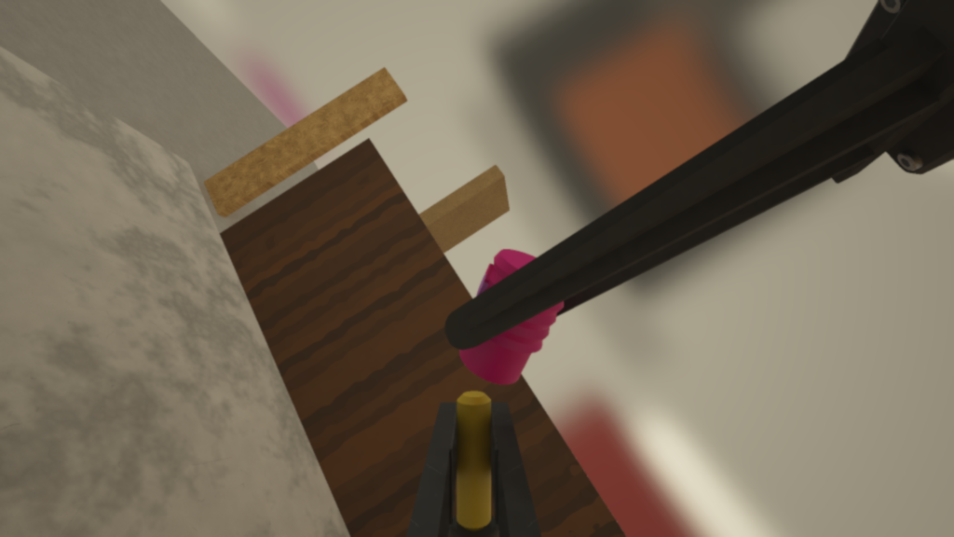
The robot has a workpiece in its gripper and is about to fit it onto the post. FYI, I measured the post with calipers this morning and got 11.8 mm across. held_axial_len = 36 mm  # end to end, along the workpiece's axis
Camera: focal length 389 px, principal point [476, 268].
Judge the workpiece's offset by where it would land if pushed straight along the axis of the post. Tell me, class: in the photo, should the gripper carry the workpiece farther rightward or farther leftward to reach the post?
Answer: It should carry it farther leftward.
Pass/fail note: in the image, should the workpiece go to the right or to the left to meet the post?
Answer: To the left
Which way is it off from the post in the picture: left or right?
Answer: Right
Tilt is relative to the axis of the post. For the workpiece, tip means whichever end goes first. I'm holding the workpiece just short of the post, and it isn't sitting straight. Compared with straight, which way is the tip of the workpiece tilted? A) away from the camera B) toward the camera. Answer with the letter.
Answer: A
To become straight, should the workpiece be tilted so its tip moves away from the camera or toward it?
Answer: It should be tilted so its tip moves toward the camera.
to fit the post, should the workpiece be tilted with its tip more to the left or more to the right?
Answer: right
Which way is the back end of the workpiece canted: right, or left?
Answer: It's canted right.
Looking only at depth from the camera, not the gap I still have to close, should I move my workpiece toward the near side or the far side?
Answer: Toward the far side.
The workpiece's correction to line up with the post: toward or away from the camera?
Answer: Away
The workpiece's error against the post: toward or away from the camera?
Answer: Toward
